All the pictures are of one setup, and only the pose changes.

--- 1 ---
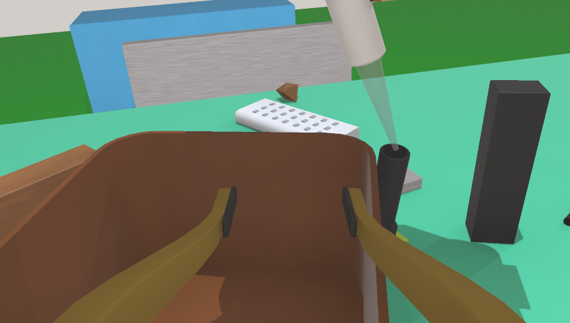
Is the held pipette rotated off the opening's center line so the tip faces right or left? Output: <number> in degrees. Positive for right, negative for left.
24
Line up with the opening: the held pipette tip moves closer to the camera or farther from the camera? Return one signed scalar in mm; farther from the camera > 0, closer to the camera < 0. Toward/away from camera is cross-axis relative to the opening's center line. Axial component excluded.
4.3

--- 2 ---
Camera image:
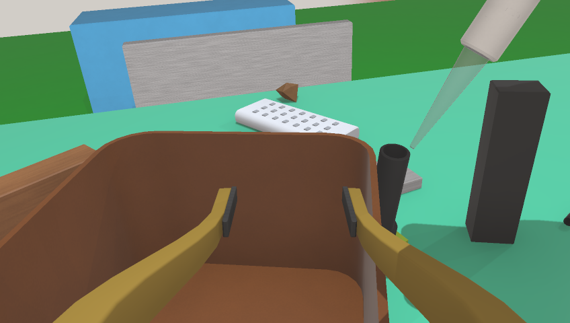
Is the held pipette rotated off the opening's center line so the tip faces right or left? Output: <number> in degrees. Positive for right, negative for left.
-21
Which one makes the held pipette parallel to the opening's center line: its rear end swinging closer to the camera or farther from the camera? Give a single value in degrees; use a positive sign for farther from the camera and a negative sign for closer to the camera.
-21
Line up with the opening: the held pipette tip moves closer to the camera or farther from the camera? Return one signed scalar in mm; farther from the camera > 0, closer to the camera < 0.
12.9

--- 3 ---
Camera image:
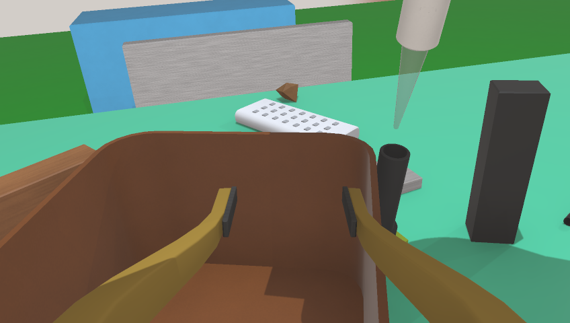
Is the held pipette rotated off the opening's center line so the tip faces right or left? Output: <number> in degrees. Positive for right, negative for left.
-2
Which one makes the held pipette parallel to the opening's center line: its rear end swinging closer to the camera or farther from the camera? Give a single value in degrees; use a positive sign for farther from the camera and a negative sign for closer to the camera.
11
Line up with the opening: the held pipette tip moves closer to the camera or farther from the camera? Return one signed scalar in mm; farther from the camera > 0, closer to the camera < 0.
-3.7

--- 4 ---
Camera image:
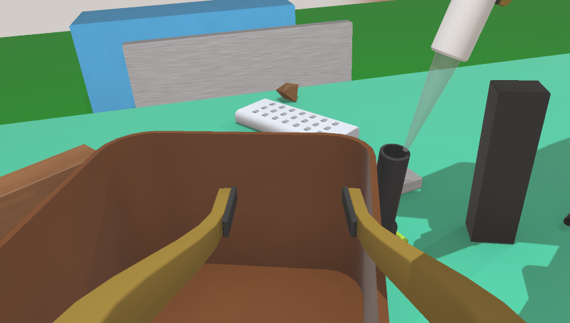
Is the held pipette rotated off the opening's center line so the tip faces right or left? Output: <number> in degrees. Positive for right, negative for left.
-12
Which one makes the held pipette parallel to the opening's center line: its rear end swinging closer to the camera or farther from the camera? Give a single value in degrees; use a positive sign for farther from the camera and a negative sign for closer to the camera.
-19
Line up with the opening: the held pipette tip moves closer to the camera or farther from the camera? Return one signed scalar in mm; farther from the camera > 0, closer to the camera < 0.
0.8

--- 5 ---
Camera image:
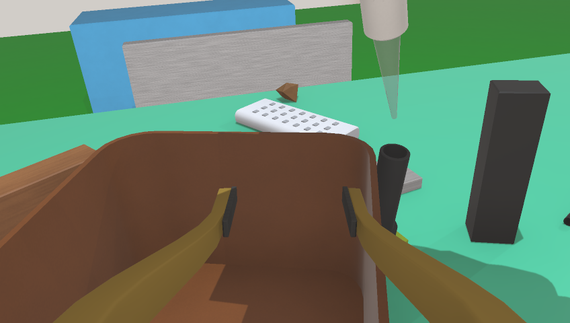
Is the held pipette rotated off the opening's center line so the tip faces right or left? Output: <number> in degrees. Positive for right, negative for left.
12
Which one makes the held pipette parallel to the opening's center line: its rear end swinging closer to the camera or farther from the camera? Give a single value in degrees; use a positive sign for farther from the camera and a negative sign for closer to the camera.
16
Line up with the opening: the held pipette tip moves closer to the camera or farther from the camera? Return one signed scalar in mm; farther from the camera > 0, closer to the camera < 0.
-0.5

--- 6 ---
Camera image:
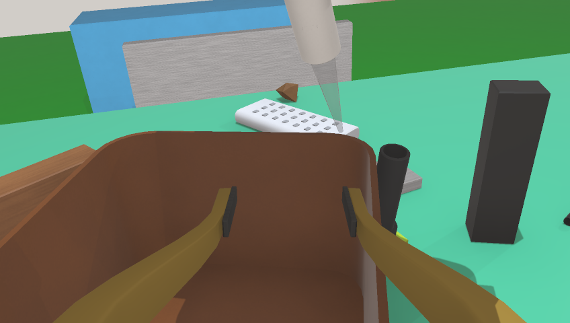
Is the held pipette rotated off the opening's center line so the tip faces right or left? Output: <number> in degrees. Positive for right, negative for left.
14
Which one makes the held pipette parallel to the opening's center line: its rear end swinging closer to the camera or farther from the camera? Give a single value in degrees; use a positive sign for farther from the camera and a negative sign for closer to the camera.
17
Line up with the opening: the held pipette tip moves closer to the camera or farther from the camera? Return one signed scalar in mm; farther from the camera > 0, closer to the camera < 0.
-1.3
